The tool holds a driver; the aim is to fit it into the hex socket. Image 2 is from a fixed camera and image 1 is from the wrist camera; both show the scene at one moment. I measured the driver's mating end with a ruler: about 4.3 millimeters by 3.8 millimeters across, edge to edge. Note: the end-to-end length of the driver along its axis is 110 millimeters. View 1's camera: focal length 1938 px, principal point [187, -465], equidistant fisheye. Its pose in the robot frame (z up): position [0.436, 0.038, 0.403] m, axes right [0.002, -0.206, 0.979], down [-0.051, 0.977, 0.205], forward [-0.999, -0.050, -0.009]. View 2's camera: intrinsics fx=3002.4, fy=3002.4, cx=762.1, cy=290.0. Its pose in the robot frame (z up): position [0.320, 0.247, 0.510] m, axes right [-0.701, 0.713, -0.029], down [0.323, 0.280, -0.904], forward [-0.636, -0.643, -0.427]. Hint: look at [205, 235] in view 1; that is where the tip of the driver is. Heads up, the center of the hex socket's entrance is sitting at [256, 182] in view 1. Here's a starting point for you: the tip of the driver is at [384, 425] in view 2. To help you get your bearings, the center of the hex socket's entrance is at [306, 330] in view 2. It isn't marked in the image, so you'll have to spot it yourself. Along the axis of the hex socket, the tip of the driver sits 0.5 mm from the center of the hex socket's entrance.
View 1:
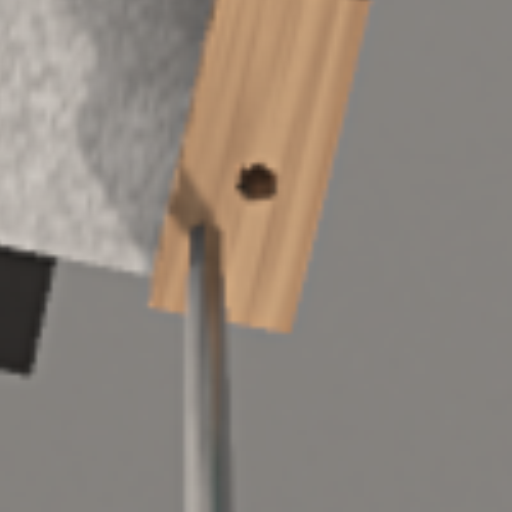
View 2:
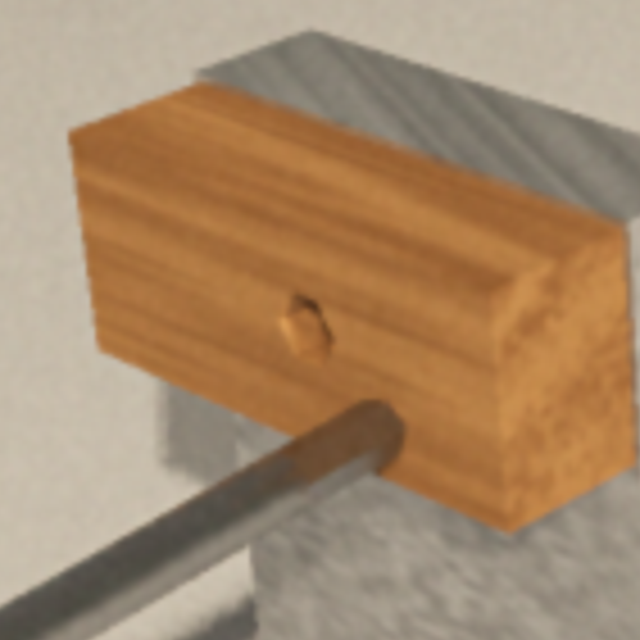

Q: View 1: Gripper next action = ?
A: Tilt the driver's tail end 10° towards the camera, pivoting on its tip. Turn it 12° clockwise, as seen from its tail end. Move the driver 6 mm right and 6 mm towards the camera. Then guide it straight in.
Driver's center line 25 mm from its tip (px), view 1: [207, 351]
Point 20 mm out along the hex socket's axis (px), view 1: [260, 242]
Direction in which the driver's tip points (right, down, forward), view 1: [0.00, -0.17, 0.99]
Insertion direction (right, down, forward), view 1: [0.01, 0.00, 1.00]
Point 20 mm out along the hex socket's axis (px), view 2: [58, 442]
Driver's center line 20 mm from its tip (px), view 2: [173, 549]
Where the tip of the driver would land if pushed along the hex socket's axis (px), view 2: [389, 423]
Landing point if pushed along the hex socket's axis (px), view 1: [205, 234]
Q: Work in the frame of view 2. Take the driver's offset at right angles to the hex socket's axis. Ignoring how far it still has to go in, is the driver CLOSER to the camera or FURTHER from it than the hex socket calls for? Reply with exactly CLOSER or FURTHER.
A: CLOSER
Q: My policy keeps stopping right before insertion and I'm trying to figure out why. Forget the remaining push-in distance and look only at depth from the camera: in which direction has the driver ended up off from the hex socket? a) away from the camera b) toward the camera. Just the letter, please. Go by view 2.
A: b
